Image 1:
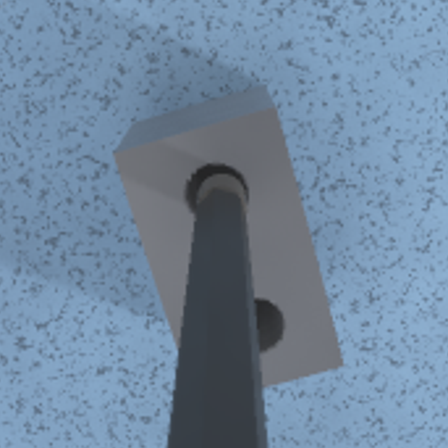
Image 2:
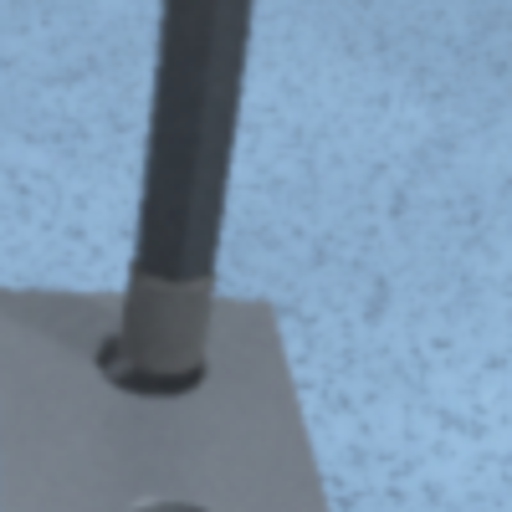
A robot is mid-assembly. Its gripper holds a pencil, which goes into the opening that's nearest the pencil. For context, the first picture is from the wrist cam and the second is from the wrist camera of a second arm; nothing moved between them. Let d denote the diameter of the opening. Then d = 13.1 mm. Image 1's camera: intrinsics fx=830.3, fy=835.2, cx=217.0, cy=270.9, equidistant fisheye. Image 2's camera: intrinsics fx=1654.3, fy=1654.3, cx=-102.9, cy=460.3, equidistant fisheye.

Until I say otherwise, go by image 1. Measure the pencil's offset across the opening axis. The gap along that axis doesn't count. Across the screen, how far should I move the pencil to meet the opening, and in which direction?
1.1 mm to the left
